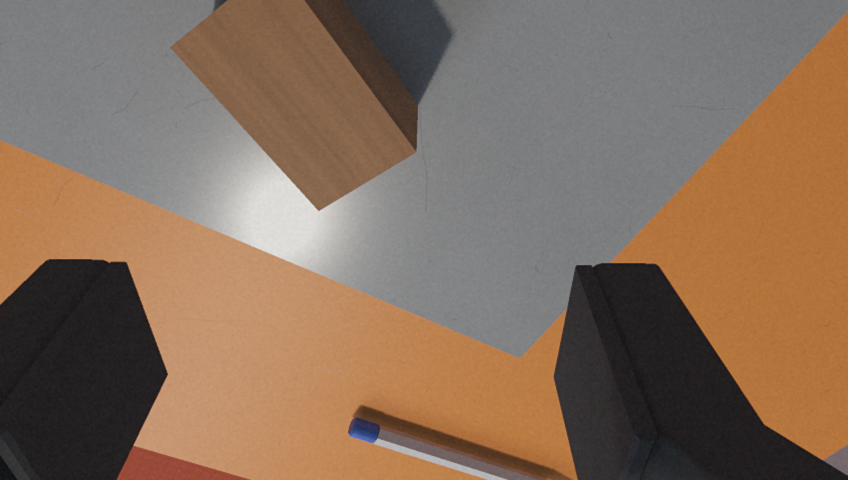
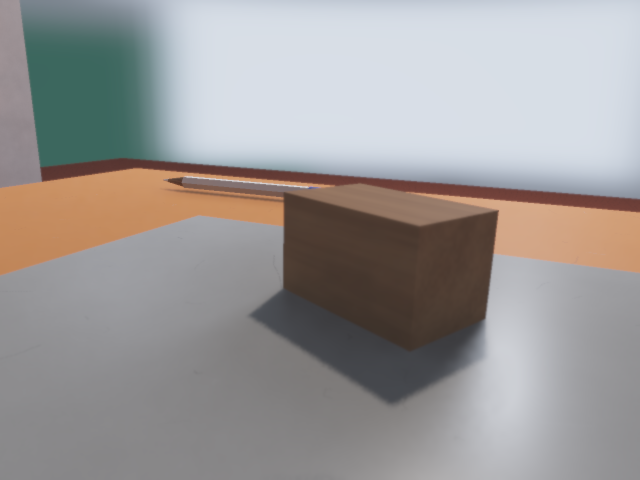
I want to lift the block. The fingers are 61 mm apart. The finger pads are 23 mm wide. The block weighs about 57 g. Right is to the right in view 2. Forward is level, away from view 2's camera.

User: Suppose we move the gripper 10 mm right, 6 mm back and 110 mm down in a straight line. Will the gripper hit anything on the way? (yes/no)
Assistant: yes
